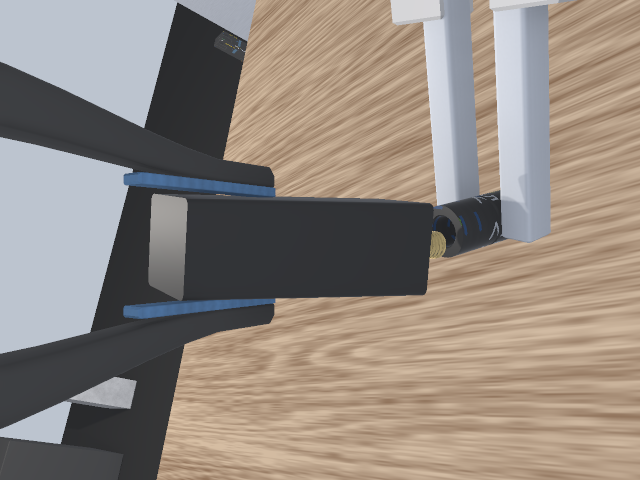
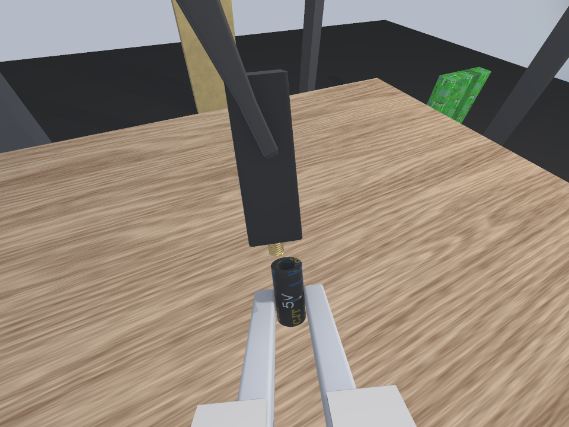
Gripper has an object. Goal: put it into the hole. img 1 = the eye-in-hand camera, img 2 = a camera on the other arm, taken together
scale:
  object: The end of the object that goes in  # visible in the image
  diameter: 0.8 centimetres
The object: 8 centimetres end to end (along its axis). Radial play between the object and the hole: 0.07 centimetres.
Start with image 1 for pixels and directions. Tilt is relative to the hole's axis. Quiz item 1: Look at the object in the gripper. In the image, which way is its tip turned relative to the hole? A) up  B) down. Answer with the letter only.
B
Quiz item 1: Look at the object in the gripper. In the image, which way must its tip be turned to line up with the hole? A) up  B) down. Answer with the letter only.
A
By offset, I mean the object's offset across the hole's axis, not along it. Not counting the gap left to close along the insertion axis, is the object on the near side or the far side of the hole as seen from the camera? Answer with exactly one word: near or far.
near
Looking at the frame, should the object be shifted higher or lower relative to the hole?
Higher
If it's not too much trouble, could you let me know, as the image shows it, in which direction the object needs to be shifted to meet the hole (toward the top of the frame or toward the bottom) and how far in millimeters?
Toward the top of the frame, 3.2 mm
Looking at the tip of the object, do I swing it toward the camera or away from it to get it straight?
Toward
